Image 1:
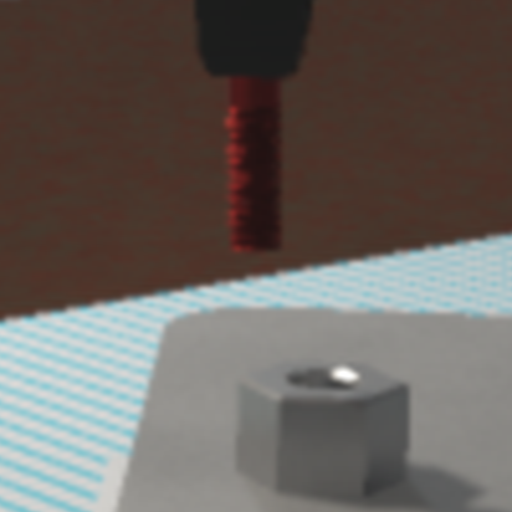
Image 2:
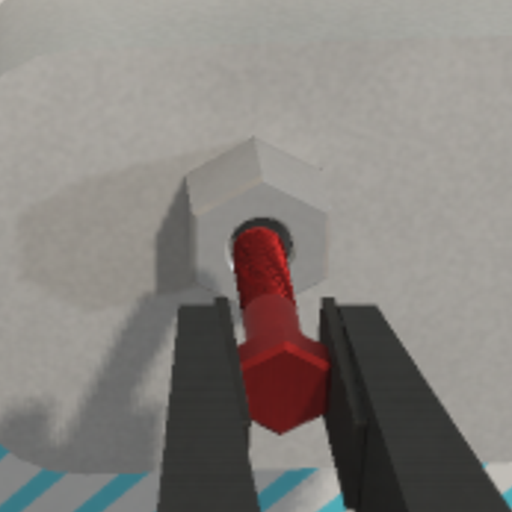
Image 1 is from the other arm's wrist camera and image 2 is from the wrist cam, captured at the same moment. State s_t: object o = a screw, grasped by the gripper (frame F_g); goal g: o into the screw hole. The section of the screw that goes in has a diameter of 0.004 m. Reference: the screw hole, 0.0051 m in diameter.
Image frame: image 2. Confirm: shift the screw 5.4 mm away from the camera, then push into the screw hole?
Yes. It's already straight, so go ahead.
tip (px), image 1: (255, 246)
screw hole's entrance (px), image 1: (324, 379)
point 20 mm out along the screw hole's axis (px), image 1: (331, 115)
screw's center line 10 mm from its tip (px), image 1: (254, 114)
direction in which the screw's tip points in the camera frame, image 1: [0.03, 0.98, 0.19]
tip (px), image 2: (257, 250)
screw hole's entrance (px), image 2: (260, 248)
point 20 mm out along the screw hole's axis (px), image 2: (289, 377)
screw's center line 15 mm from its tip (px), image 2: (275, 346)
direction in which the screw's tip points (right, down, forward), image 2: [0.02, -0.48, 0.88]
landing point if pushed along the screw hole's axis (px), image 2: (244, 189)
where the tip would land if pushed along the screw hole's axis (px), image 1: (252, 381)
